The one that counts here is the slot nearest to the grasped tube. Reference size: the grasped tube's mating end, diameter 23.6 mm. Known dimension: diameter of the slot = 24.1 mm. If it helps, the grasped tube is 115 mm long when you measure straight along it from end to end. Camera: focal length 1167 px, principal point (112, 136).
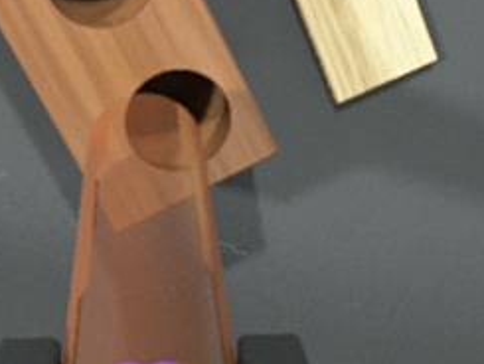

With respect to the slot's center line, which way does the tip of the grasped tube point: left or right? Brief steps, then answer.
Tip at (144, 147)
50 mm back along its center line: (146, 254)
If it were straight, that would be at (176, 251)
The difference has a component of 28.3 px left
At about 6.08 px/mm, that's 28.3 / 6.08 = 4.7 mm
Its back end leans asin(4.7 / 50) = 5° that way, so its tip points right
=> Right
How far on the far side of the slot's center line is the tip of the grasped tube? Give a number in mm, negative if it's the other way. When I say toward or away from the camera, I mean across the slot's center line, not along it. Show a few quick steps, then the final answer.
Tip at (144, 147), slot at (178, 120)
Gap along the axis ≈ 21.8 mm
Pushed straight in, it lands at (134, 113)
Its miss has a component of 21.2 px to the near side
Scale that way ≈ 4.23 px/mm
Offset = 21.2 / 4.23 = 5.0 mm
=> -5.0
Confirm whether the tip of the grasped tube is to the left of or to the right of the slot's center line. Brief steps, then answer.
Tip at (144, 147), slot at (178, 120)
Gap along the axis ≈ 21.8 mm
Pushed straight in, it lands at (134, 113)
Its miss has a component of 38.7 px left
Scale that way ≈ 4.49 px/mm
Offset = 38.7 / 4.49 = 8.6 mm
=> Left
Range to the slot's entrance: 26.1 cm
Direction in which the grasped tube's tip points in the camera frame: [0.02, -0.34, 0.94]
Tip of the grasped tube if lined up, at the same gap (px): (191, 154)
